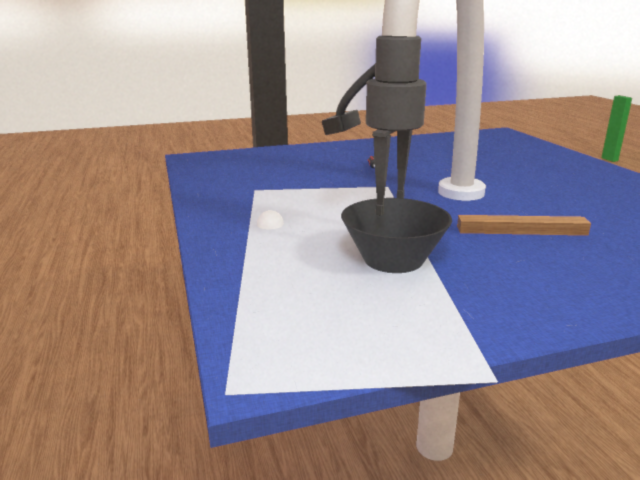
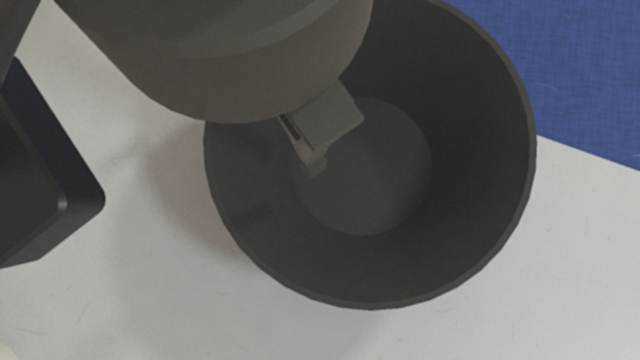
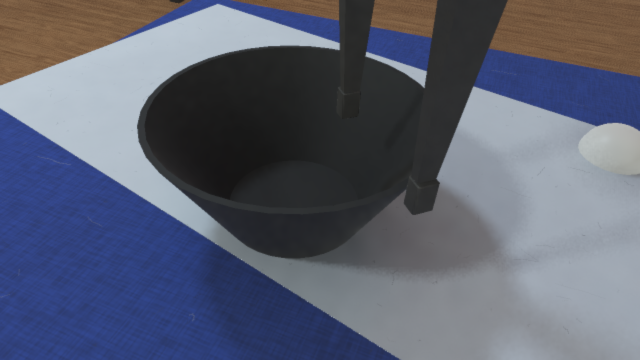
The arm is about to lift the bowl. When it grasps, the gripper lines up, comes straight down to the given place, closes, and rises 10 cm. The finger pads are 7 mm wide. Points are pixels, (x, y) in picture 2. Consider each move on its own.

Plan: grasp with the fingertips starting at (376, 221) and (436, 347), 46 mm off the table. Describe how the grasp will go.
It swings in the fingers, since they grip too far from its center of mass.

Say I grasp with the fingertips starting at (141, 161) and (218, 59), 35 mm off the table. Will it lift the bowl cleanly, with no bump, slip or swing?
No.
